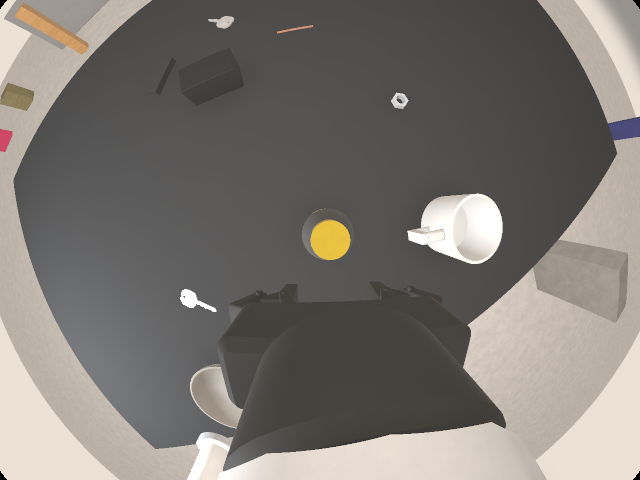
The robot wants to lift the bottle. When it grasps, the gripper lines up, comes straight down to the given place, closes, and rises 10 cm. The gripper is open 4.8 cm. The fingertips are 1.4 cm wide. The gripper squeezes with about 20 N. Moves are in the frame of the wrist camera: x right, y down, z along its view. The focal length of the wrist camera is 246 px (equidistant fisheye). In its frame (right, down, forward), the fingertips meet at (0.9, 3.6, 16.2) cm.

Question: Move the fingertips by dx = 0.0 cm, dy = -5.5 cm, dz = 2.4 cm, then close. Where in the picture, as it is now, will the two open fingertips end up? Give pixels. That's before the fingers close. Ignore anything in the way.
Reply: (300, 215) and (363, 214)

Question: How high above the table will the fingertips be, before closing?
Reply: 11.9 cm

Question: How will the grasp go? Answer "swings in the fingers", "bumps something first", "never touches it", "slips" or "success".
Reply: slips

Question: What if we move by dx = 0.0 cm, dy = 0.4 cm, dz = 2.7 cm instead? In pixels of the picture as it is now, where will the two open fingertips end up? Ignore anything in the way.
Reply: (301, 291) and (361, 289)

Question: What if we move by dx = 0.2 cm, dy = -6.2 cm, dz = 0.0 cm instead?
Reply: (300, 202) and (371, 201)

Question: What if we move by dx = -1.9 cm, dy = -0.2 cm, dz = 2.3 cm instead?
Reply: (276, 284) and (338, 283)

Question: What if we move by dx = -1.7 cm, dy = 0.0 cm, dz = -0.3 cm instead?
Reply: (272, 294) and (344, 293)

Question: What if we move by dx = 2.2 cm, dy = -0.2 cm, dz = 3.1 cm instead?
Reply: (328, 283) and (387, 281)

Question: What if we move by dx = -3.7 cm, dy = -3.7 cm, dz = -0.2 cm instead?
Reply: (243, 239) and (314, 237)

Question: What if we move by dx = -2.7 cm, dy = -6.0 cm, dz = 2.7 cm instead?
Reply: (267, 210) and (328, 208)

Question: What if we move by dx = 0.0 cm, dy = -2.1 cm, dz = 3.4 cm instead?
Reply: (301, 258) and (360, 257)
